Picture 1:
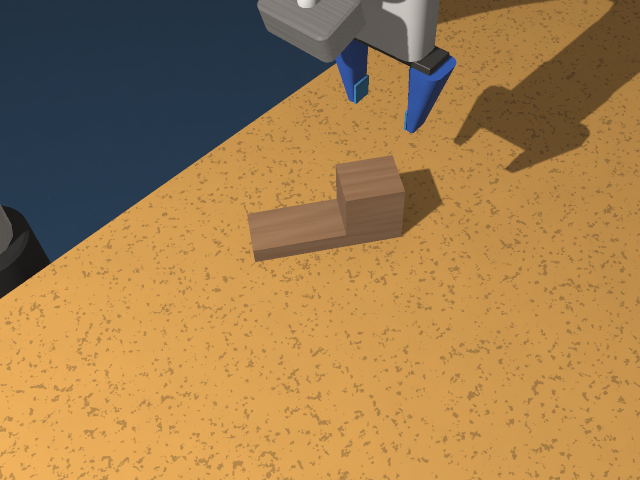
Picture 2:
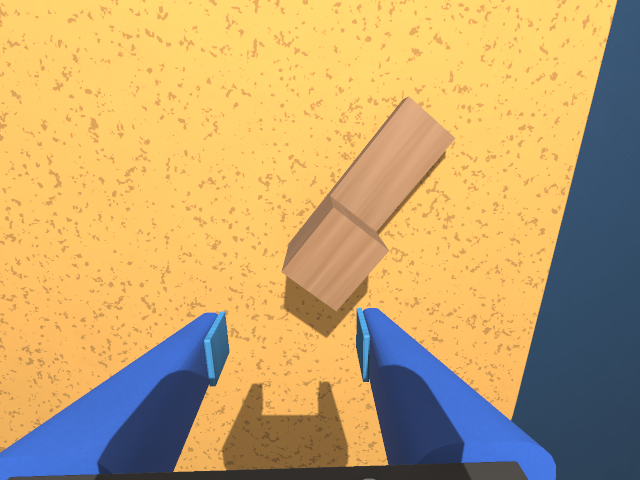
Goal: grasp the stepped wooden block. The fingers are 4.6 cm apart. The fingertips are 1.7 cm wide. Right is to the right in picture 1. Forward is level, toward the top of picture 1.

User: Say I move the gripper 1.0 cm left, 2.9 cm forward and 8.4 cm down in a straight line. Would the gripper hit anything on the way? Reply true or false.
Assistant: false
